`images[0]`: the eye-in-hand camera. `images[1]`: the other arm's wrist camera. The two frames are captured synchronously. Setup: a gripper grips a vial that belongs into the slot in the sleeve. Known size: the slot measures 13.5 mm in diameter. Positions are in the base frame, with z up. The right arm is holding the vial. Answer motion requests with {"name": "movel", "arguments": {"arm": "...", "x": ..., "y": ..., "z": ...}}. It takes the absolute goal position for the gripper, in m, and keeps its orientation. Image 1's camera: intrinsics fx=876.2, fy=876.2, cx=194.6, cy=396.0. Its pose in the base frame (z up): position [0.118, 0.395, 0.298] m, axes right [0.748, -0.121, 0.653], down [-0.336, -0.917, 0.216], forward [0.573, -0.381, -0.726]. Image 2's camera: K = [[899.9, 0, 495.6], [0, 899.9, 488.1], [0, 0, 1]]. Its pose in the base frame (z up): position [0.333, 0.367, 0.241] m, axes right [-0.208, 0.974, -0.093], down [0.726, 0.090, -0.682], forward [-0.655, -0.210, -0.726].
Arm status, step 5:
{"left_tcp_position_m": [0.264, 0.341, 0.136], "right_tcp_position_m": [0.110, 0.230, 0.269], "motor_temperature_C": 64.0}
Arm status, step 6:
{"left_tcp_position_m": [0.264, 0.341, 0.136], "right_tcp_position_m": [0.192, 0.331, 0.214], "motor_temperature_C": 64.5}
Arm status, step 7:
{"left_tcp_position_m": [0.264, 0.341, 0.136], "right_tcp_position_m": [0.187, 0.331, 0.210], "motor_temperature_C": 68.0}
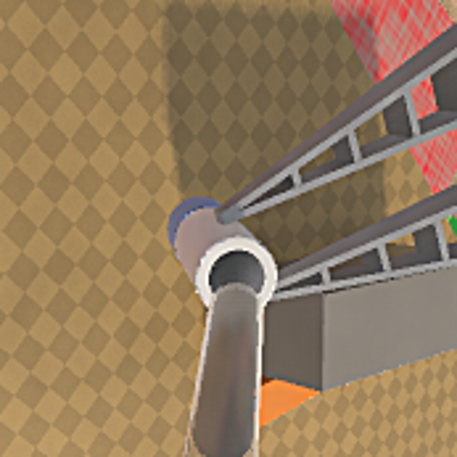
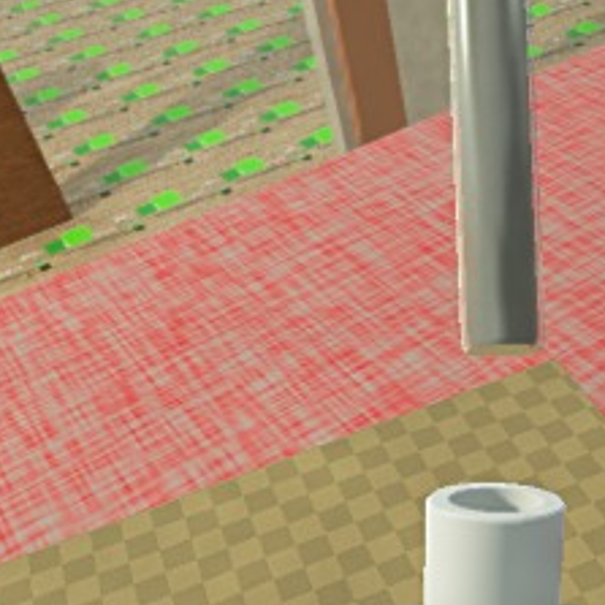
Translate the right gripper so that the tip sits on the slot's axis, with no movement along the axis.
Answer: {"name": "movel", "arguments": {"arm": "right", "x": 0.190, "y": 0.332, "z": 0.212}}
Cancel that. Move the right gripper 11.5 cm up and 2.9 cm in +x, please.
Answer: {"name": "movel", "arguments": {"arm": "right", "x": 0.216, "y": 0.331, "z": 0.325}}
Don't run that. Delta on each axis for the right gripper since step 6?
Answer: [-0.005, 0.000, -0.004]
